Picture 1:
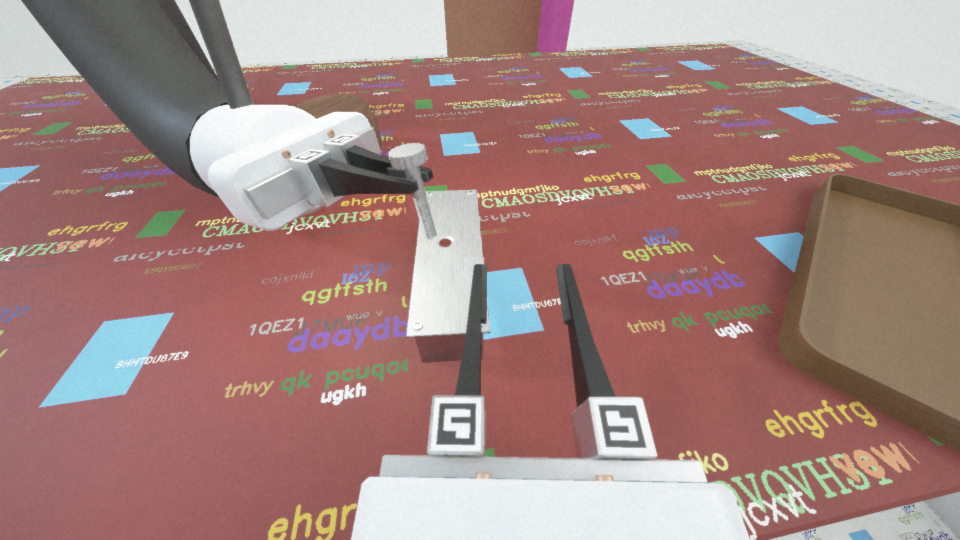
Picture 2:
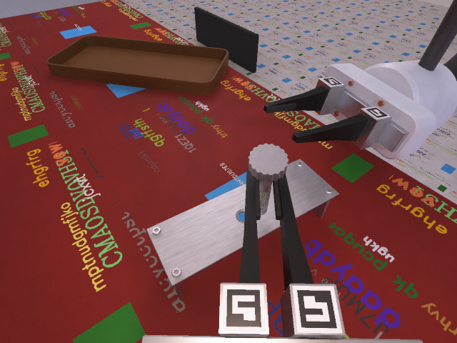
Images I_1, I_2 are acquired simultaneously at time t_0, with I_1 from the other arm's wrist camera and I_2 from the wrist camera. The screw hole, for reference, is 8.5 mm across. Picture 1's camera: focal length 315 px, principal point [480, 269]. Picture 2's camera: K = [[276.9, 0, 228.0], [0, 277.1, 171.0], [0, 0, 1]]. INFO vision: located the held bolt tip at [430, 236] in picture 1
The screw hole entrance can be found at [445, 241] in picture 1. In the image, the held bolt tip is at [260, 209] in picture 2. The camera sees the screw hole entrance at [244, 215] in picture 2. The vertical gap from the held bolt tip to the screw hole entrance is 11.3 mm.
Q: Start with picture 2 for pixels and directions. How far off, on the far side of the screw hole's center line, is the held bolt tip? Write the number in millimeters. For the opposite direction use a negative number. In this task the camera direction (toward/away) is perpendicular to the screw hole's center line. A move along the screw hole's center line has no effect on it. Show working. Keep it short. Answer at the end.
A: Picture 2: tip at [260, 209], screw hole at [244, 215]
Picture 1: tip at [430, 236], screw hole at [445, 241]
Let g be the gap along the axis, d the offset away from picture 2's camera, and s the offset to the right in picture 2
s ≈ 10.3 mm
In picture 2 it looks 4.7 mm out along the axis: 0.57 g + 0.82 d - 0.04 s = 4.7
In picture 1 it looks 4.3 mm out along the axis: 0.75 g - 0.47 d - 0.47 s = 4.3
Solving: g = 11.2 mm, d = -1.6 mm
Final answer: -1.6
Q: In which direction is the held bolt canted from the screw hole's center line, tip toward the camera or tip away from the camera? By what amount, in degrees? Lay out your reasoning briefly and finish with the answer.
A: Tip at [260, 209]
50 mm back along its center line: [267, 163]
If it were straight, that would be at [269, 151]
The difference has a component of 11.1 px toward the camera
At about 1.35 px/mm, that's 11.1 / 1.35 = 8.2 mm
Its upper end leans asin(8.2 / 50) = 9° that way, so its tip points away from the camera
Final answer: away, 9 degrees
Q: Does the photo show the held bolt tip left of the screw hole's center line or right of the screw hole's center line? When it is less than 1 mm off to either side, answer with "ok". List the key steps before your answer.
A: Tip at [260, 209], screw hole at [244, 215]
Gap along the axis ≈ 11.3 mm
Pushed straight in, it lands at [259, 219]
Its miss has a component of 15.3 px right
Scale that way ≈ 1.49 px/mm
Offset = 15.3 / 1.49 = 10.3 mm
Final answer: right
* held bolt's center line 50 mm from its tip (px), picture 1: [408, 157]
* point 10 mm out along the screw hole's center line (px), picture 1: [443, 230]
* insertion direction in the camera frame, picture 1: [0.00, 0.68, 0.73]
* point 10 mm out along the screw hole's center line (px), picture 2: [245, 206]
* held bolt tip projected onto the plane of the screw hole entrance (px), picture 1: [433, 249]
